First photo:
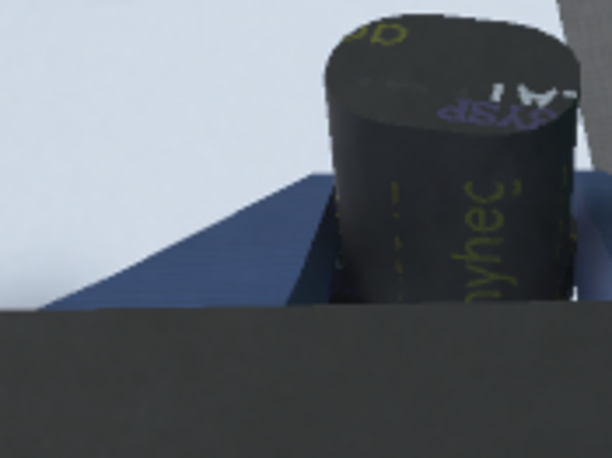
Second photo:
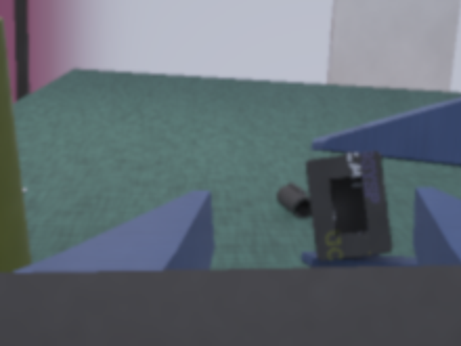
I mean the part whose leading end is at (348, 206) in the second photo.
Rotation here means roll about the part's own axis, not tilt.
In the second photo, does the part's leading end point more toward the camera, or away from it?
toward
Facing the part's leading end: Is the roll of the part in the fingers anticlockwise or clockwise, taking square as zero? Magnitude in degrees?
12.4 degrees anticlockwise
